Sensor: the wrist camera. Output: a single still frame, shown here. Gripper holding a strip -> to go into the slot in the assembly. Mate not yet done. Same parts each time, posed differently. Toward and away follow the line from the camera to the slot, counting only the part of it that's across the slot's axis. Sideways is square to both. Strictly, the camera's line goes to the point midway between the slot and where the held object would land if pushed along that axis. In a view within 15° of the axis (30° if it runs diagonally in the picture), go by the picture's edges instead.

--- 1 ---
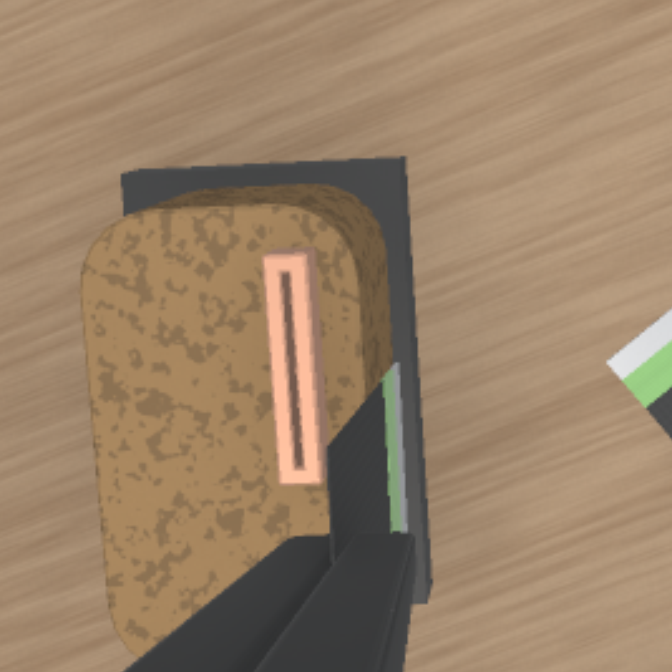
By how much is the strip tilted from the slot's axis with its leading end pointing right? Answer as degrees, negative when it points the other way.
3

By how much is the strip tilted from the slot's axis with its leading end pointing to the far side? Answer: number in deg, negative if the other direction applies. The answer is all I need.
3

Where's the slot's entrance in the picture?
[291, 371]

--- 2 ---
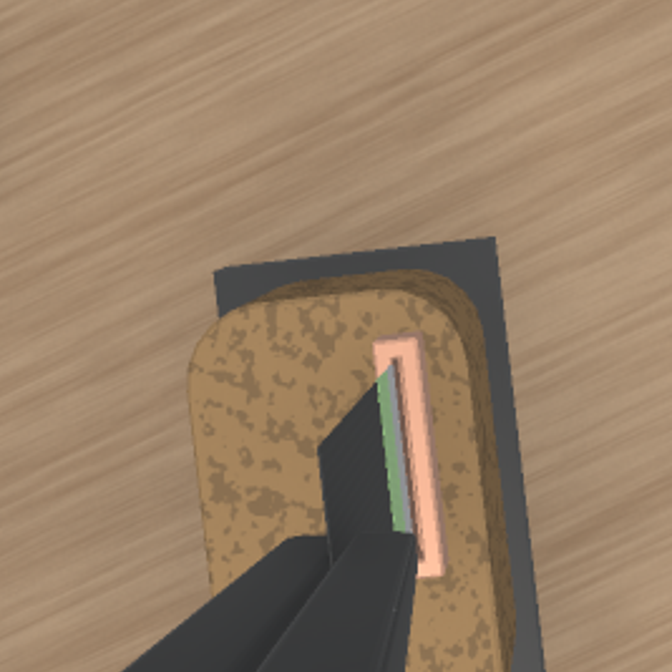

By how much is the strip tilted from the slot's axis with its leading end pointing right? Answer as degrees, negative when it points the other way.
0

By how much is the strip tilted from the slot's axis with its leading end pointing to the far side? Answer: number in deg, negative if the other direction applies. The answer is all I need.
0

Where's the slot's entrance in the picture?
[407, 460]
